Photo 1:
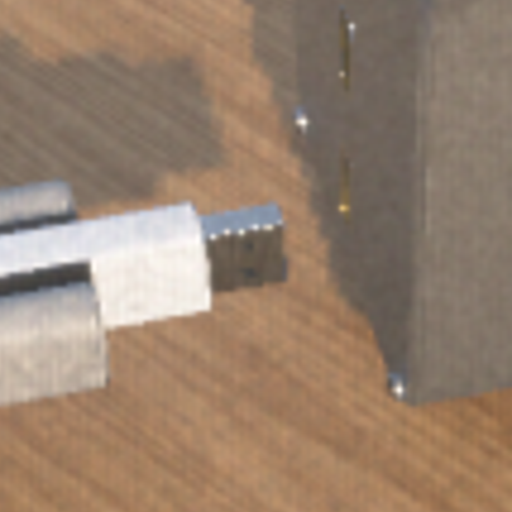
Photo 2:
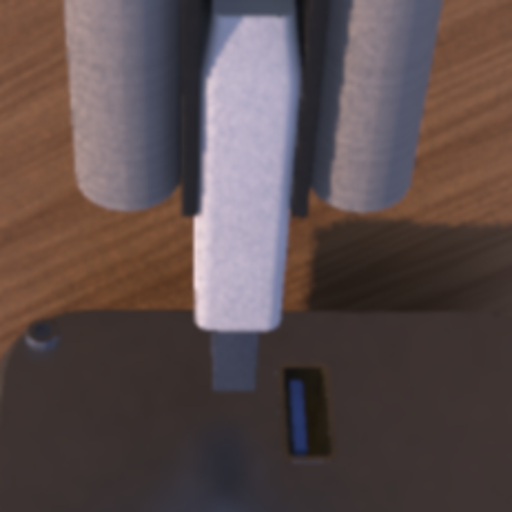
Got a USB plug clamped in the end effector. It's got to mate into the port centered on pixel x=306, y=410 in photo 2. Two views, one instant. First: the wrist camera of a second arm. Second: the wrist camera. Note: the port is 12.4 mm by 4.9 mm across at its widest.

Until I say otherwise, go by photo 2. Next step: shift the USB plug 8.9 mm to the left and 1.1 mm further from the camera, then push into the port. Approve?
Not yet. That move goes the wrong way. Move the USB plug 8.9 mm to the right and 1.1 mm further from the camera. Then slide it straight in.
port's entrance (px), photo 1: [346, 188]
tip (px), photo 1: [282, 242]
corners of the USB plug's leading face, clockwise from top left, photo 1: [277, 201], [284, 222], [287, 282], [280, 261]
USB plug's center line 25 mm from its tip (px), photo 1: [114, 272]
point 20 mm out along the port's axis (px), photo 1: [215, 210]
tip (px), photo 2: [232, 347]
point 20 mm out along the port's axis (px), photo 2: [319, 300]
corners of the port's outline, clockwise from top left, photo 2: [282, 367], [324, 367], [331, 456], [288, 456]
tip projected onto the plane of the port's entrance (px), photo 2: [229, 410]
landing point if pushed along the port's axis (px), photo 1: [361, 228]
